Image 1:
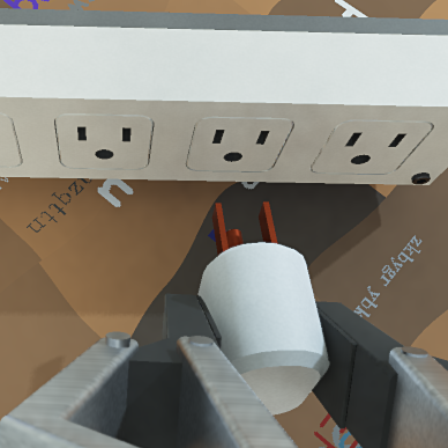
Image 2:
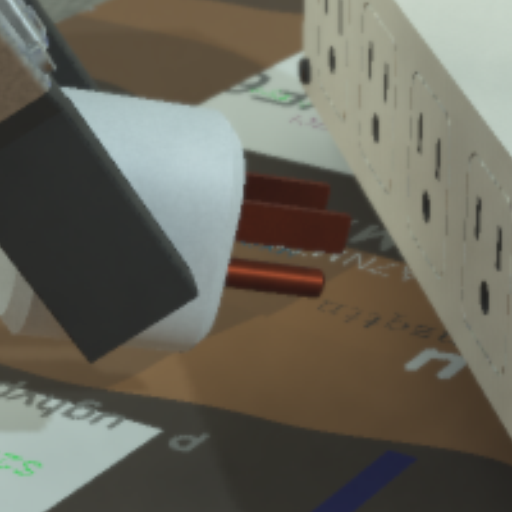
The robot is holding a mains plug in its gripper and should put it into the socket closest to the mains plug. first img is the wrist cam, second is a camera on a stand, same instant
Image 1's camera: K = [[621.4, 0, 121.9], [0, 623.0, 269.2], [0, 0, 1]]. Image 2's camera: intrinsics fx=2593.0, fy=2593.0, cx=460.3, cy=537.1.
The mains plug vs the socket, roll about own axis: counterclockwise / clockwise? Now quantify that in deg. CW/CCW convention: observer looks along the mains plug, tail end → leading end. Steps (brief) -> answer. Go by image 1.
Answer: Across its leading end, its midline runs from (210, 220) to (261, 219)
Matched to the socket, that would run from (210, 220) to (261, 219)
So it's rolled about 0°
Answer: 0°
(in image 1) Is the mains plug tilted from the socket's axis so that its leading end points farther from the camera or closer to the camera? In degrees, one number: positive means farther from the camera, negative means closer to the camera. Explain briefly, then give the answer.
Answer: If it were straight, the mains plug would be seen about 66° from end-on
It's seen about 55° from end-on
Its tail end leans 66 - 55 = 11° closer to the camera, so its leading end points farther from the camera
Answer: 11
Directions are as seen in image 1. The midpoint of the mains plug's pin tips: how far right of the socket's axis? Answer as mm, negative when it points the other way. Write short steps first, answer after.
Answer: Leading end at (236, 220), socket at (236, 146)
Gap along the axis ≈ 25.1 mm
Pushed straight in, it lands at (231, 141)
Its miss has a component of 4.9 px left
Scale that way ≈ 3.5 px/mm
Offset = 4.9 / 3.5 = 1.4 mm
Answer: -1.4
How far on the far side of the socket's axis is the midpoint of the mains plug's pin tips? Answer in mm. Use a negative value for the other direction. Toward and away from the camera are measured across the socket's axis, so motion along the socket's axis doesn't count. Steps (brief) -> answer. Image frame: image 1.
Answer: Image 1: leading end at (236, 220), socket at (236, 146)
Image 2: leading end at (329, 249), socket at (486, 263)
Let g be the gap along the axis, d the offset away from image 1's camera, and s the offset to the right in image 1
s ≈ -1.4 mm
In image 1 it looks 19.8 mm out along the axis: 0.86 g + 0.51 d = 19.8
In image 2 it looks -3.5 mm across the axis (down is positive): 0.98 d + 0.19 s = -3.5
Solving: g = 25.0 mm, d = -3.3 mm
Answer: -3.3
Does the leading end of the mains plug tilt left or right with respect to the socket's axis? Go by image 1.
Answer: left
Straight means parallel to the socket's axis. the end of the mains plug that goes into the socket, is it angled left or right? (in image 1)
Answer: left
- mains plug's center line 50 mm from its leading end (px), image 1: (267, 393)
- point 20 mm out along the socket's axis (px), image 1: (240, 208)
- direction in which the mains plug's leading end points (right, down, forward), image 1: [-0.05, -0.85, 0.53]
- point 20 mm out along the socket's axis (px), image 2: (363, 270)
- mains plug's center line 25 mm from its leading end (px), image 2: (174, 229)
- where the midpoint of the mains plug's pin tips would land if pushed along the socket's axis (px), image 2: (484, 241)
